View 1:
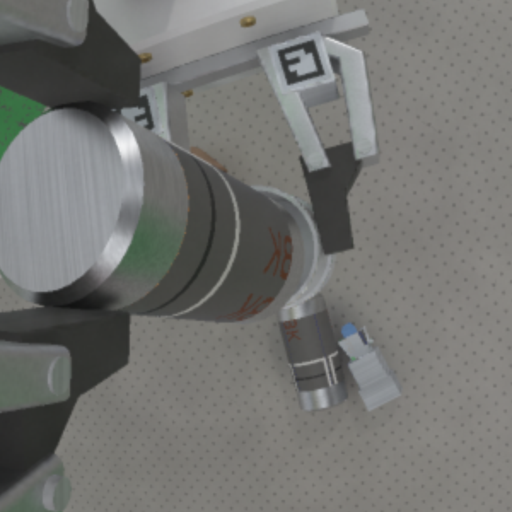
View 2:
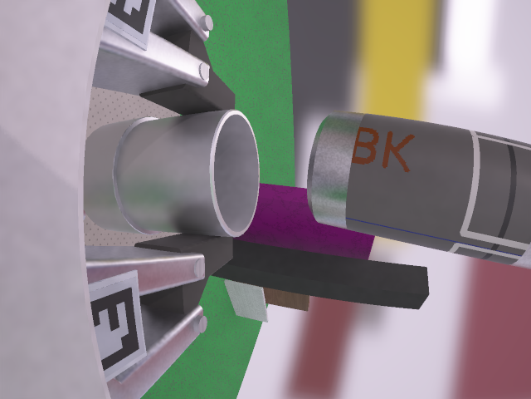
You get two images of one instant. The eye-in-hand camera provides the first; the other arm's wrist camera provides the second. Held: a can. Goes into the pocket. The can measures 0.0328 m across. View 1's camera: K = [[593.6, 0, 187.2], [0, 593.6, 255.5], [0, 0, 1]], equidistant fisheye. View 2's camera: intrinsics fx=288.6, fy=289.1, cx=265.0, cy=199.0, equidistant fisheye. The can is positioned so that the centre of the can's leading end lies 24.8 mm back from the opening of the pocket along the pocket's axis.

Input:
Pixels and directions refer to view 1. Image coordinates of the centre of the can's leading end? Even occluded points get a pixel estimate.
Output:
x=246, y=259
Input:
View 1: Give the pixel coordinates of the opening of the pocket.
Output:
x=254, y=249
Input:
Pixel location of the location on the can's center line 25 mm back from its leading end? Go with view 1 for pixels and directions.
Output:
x=198, y=244
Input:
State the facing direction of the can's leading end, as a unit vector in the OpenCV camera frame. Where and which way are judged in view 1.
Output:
[0.50, 0.14, 0.85]
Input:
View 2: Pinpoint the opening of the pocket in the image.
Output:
x=240, y=173
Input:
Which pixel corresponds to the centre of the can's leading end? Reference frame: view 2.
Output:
x=324, y=166
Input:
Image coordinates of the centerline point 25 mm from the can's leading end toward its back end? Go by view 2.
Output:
x=410, y=181
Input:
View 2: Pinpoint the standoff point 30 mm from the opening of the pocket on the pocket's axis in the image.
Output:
x=342, y=172
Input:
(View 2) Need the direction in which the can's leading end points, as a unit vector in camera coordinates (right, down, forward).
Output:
[-0.87, -0.19, 0.45]
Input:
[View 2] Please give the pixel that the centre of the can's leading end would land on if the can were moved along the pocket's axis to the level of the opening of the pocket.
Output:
x=244, y=167
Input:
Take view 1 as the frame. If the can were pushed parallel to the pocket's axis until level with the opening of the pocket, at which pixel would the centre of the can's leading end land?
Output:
x=264, y=259
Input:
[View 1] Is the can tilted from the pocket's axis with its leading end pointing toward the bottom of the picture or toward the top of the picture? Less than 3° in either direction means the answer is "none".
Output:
down
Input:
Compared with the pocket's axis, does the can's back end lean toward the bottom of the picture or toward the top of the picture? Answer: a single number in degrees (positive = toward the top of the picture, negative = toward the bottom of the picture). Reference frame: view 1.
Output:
+8
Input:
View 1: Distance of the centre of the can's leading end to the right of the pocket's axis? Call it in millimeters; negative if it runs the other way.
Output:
+3
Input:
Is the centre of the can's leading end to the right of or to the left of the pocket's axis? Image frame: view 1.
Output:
right
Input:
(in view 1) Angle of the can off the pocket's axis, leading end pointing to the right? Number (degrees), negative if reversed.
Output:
+12
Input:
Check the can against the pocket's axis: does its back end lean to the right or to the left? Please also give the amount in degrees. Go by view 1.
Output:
left, 12°
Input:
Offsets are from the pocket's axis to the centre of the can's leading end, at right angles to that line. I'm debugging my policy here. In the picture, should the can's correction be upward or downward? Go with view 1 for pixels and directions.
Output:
Upward
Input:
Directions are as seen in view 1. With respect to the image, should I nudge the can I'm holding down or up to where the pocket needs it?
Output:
up
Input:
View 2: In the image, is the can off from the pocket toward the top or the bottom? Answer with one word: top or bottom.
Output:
top
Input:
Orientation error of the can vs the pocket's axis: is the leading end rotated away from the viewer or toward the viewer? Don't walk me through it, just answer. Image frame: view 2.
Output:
away
